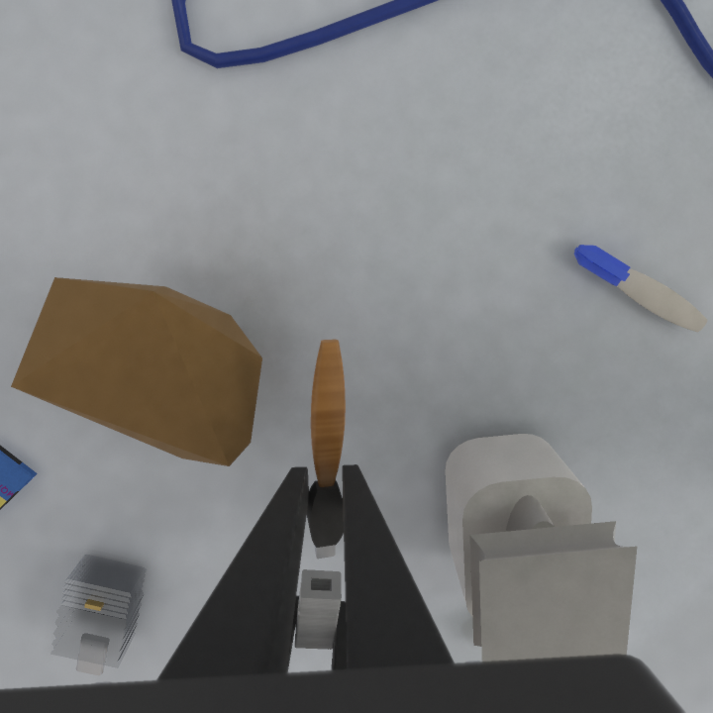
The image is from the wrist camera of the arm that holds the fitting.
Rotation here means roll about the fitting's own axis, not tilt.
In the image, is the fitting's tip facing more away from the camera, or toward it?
away
